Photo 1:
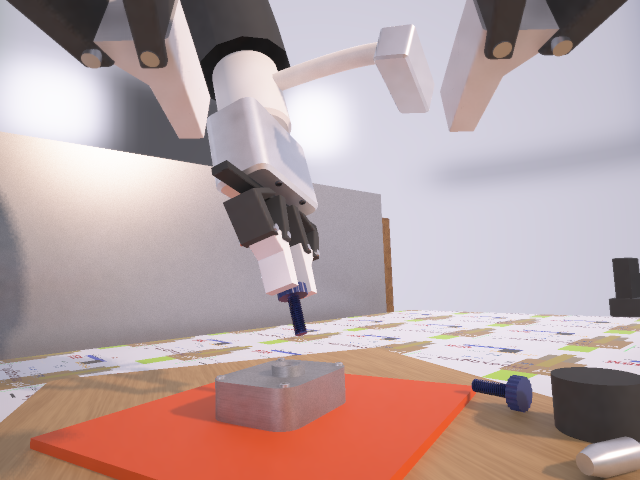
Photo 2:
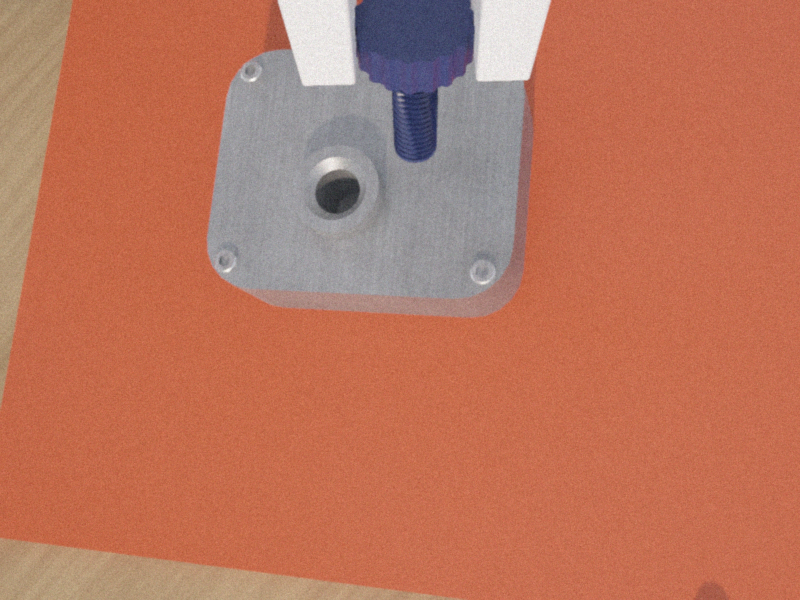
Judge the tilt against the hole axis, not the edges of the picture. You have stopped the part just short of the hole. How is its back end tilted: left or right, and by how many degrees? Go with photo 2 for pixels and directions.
Right, 11°
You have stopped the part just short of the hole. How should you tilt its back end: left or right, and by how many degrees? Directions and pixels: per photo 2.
Left, 11°
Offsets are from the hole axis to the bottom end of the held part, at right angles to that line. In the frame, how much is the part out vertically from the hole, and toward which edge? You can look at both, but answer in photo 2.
1.8 mm, toward the top edge
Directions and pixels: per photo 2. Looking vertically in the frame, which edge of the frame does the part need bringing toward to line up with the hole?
The bottom edge
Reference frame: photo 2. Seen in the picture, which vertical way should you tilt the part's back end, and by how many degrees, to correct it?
Down, 18°
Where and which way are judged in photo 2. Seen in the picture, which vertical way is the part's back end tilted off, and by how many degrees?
Up, 18°
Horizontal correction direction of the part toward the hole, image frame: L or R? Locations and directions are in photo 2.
L
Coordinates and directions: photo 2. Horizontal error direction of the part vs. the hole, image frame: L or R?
R
